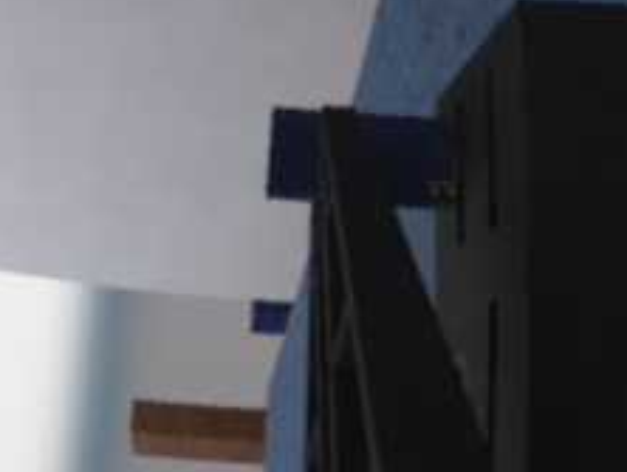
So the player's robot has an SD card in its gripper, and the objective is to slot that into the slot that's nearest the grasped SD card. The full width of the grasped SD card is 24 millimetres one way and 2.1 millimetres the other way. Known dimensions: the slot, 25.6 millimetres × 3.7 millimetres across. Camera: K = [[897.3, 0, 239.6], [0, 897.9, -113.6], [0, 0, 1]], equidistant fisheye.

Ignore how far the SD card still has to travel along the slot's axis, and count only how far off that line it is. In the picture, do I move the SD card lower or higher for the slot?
Move it lower in the picture.
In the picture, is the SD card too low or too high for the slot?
It's too high in the picture.
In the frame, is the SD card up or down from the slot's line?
It's up from the line in the frame.
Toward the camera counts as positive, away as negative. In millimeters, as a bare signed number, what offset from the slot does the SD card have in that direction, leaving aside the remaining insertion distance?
-4.7
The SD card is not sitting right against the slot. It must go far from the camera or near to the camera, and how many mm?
Near to the camera, by 4.7 mm.
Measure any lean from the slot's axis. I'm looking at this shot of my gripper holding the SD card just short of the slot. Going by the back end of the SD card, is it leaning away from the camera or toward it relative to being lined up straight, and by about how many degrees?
Away from the camera, 3°
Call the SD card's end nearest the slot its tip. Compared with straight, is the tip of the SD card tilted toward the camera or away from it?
The tip is tilted 3° toward the camera.
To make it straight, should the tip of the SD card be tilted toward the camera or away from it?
The tip should be tilted 3° away from the camera.
